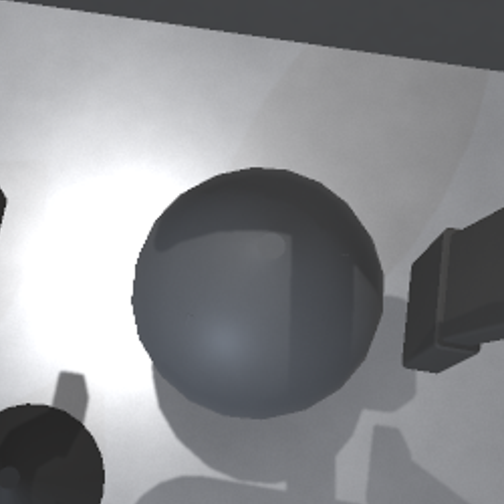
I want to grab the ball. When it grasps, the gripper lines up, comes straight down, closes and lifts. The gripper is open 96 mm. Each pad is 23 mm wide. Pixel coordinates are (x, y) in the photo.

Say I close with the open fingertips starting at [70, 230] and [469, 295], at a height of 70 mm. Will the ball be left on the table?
Yes
